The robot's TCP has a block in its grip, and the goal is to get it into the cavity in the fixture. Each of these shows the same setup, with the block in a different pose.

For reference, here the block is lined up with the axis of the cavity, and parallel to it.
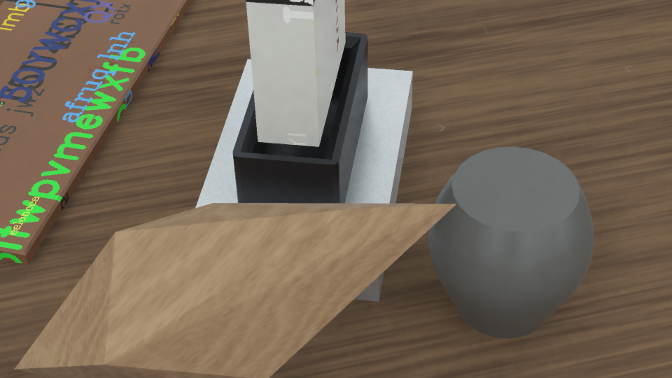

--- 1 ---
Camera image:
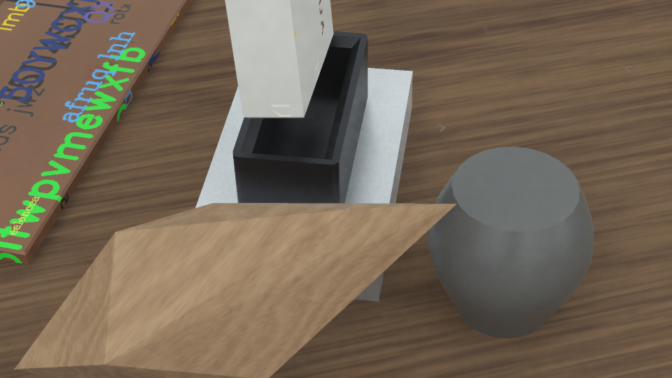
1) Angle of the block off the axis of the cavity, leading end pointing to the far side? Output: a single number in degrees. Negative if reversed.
-8
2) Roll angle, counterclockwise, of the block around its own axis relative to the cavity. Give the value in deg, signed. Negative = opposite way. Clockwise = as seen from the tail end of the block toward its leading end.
0
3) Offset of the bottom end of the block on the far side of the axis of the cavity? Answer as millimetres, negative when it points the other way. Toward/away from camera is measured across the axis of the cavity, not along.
+1.7
